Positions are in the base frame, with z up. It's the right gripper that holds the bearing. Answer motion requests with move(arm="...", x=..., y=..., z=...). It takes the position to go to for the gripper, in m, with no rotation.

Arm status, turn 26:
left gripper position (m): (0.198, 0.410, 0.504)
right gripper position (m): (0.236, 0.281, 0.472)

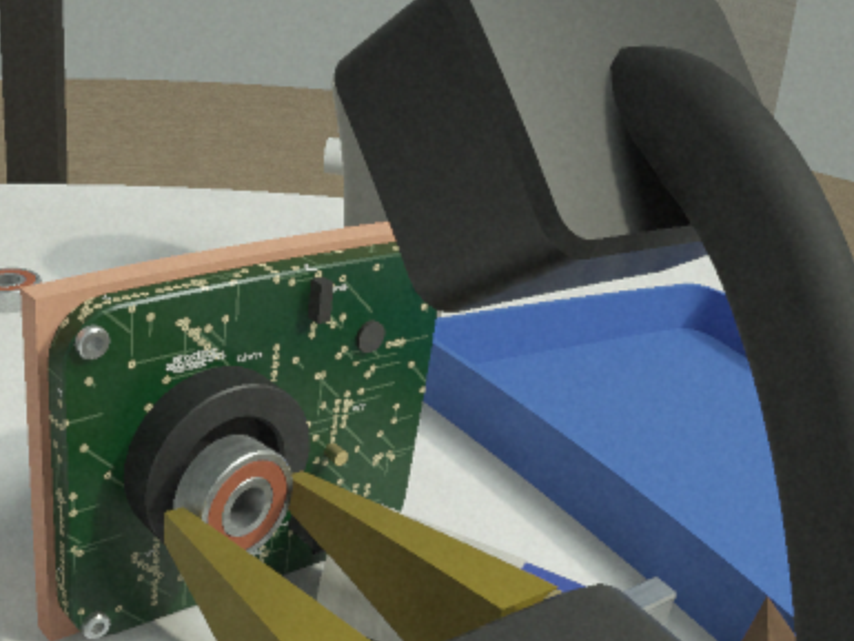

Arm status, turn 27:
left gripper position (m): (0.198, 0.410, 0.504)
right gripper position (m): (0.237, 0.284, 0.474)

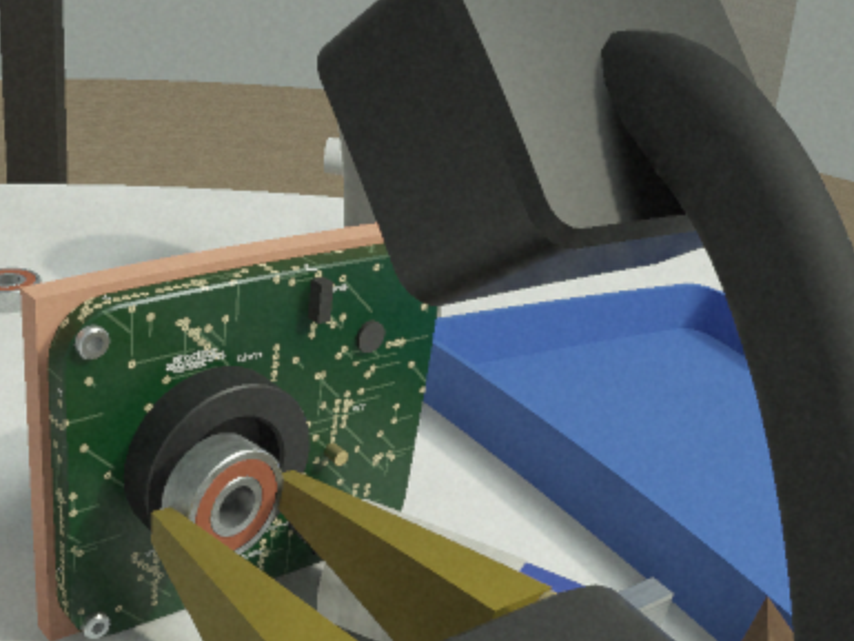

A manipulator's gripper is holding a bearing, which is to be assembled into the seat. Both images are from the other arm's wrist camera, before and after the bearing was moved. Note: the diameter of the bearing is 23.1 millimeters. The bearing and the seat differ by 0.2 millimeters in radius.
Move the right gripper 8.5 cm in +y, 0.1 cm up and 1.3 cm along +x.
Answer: move(arm="right", x=0.250, y=0.369, z=0.475)
